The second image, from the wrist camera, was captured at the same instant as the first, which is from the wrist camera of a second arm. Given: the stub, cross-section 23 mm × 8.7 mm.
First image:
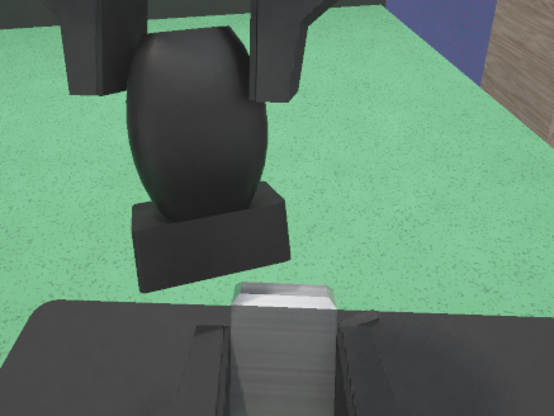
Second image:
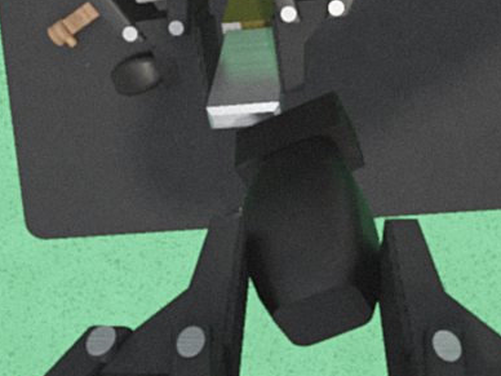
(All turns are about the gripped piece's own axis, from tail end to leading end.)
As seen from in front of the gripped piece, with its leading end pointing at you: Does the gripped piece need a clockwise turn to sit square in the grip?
No

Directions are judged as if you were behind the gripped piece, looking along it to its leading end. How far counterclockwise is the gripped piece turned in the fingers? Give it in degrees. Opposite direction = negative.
+24

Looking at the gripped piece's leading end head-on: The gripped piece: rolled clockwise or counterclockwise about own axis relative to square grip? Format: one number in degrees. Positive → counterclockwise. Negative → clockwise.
-24
